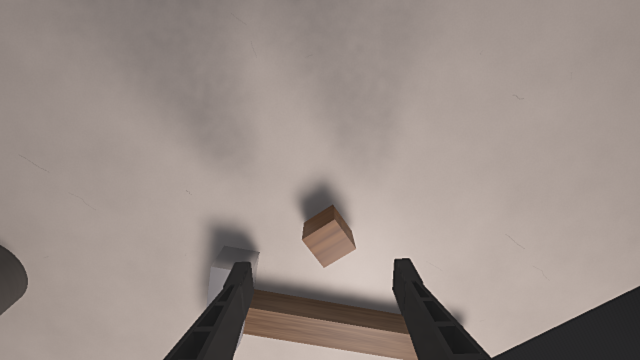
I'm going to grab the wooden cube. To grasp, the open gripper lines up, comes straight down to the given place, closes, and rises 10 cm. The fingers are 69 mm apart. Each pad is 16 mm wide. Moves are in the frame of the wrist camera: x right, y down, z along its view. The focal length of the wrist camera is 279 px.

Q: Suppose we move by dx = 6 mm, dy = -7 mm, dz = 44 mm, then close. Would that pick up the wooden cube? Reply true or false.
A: true
